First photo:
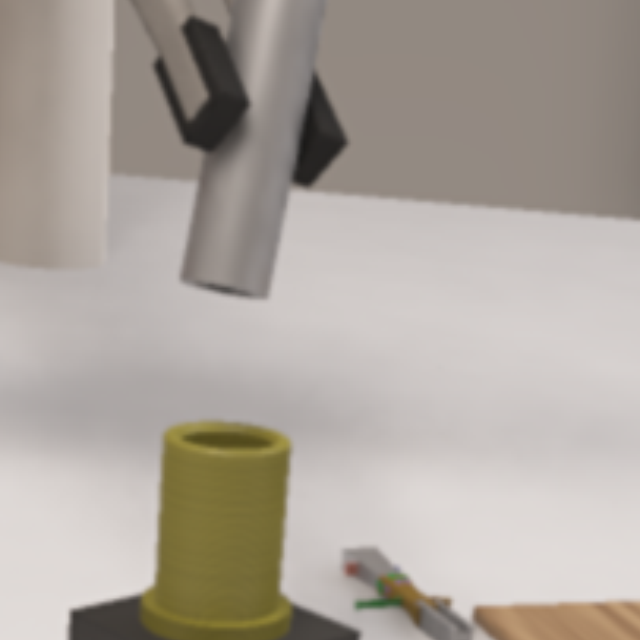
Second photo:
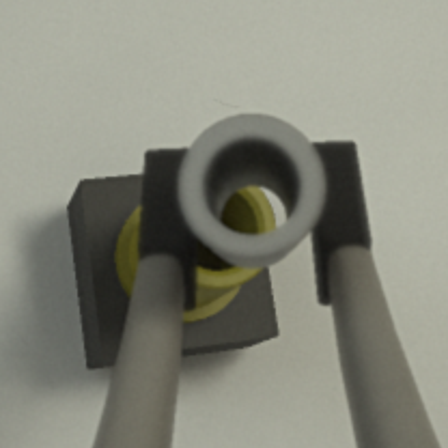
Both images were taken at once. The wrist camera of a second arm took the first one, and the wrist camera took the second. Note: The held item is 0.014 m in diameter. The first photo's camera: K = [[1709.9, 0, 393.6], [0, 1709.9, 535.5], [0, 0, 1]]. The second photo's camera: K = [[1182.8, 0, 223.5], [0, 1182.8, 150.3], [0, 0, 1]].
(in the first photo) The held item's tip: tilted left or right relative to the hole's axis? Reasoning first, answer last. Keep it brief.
Tip at (224, 289)
30 mm back along its center line: (261, 97)
If it were straight, that would be at (236, 89)
The difference has a component of 25.8 px right
At about 6.65 px/mm, that's 25.8 / 6.65 = 3.9 mm
Its tail end leans asin(3.9 / 30) = 7° that way, so its tip points left
Final answer: left

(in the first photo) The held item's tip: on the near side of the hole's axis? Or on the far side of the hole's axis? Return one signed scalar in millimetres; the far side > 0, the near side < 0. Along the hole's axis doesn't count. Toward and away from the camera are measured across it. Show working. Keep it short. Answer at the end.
The first photo: tip at (224, 289), hole at (227, 436)
The second photo: tip at (253, 219), hole at (216, 226)
Let g be the gap along the axis, d the offset away from the first photo's camera, and s the offset to the right in the first photo
s ≈ -2.0 mm
In the first photo it looks 22.4 mm out along the axis: 0.97 g + 0.24 d = 22.4
In the second photo it looks 4.6 mm out along the axis: 0.29 g - 0.93 d - 0.24 s = 4.6
Solving: g = 22.5 mm, d = 2.6 mm
Final answer: 2.6

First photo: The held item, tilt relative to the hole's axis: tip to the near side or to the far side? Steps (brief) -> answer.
If it were straight, the held item would be seen about 81° from end-on
It's seen about 96° from end-on
Its tail end leans 96 - 81 = 15° to the far side, so its tip points to the near side
Final answer: near side

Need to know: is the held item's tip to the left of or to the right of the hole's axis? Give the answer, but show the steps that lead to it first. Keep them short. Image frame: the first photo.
Tip at (224, 289), hole at (227, 436)
Gap along the axis ≈ 22.5 mm
Pushed straight in, it lands at (215, 431)
Its miss has a component of 12.9 px left
Scale that way ≈ 6.4 px/mm
Offset = 12.9 / 6.4 = 2.0 mm
Final answer: left
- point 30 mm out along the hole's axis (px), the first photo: (240, 244)
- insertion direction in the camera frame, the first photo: [-0.09, 0.95, 0.29]
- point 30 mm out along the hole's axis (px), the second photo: (265, 184)
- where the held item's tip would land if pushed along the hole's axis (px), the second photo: (218, 246)

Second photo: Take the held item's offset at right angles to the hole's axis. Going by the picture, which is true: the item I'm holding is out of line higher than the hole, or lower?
lower
